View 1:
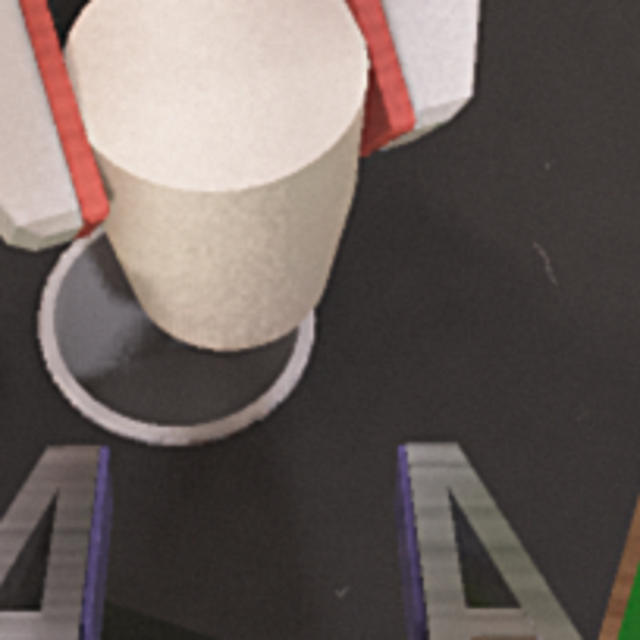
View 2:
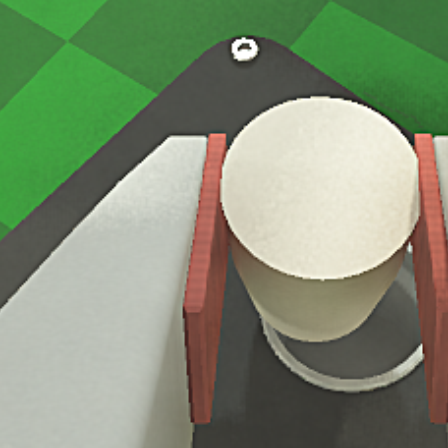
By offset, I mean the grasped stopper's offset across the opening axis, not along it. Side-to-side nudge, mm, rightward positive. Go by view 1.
-5.2 mm
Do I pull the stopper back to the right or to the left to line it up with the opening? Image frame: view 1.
left
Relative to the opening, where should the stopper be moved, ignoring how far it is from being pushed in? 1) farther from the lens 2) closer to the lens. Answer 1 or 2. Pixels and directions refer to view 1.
2
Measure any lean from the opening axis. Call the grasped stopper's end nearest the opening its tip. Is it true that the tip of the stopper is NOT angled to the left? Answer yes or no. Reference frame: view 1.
yes
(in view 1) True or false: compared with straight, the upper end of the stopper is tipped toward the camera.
False
